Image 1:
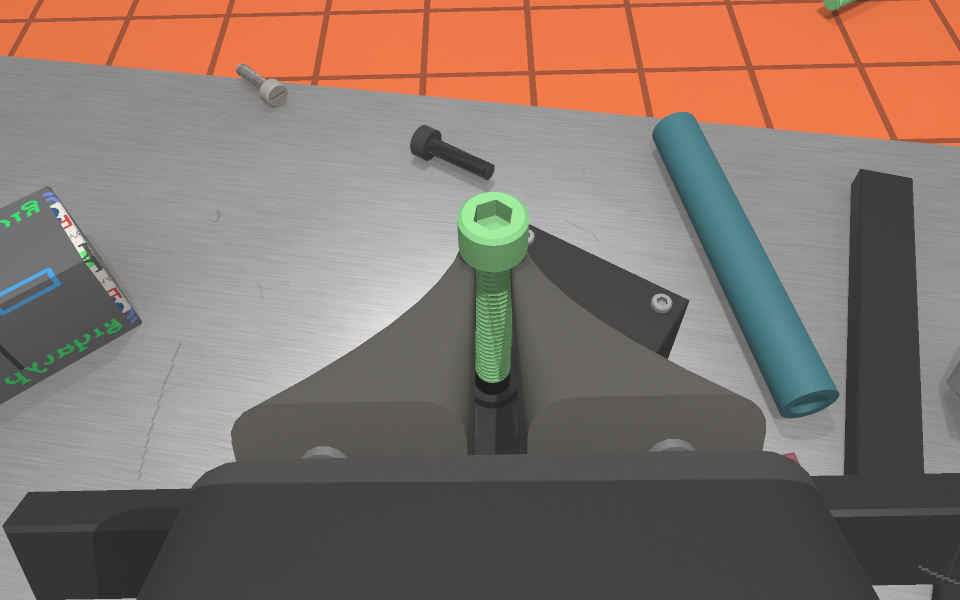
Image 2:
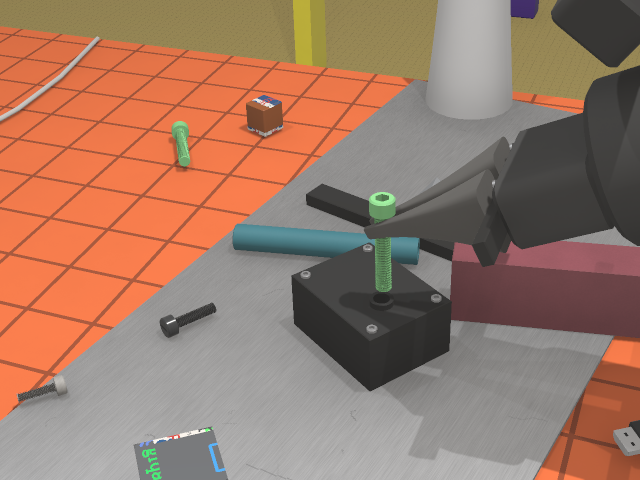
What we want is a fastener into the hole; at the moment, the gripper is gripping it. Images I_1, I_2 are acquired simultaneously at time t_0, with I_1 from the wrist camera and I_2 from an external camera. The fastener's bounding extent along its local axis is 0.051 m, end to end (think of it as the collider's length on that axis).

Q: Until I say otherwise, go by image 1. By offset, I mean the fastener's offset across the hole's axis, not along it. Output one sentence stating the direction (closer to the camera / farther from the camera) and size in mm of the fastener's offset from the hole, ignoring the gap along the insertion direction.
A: The fastener is 1.0 mm closer to the camera.

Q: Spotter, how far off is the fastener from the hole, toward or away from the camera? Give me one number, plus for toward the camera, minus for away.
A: +1.0 mm

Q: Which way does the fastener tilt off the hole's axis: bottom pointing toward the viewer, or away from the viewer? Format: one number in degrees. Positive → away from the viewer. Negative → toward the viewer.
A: -1

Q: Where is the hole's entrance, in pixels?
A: (492, 378)

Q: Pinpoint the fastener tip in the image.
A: (492, 368)

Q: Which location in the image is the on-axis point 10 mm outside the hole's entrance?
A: (492, 357)

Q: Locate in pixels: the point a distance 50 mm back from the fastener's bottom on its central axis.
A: (493, 220)

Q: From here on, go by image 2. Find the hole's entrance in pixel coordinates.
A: (381, 298)

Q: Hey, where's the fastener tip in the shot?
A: (383, 287)

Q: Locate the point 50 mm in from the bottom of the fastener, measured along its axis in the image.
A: (382, 200)

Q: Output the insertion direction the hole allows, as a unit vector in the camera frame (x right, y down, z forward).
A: [0.03, 0.84, 0.55]

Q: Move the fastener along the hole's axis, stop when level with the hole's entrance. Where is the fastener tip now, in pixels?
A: (383, 298)

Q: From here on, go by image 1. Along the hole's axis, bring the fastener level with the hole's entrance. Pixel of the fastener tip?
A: (493, 382)

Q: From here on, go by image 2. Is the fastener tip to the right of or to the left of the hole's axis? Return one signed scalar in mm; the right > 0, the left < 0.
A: 1.0

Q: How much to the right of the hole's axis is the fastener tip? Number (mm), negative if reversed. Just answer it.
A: 1.0
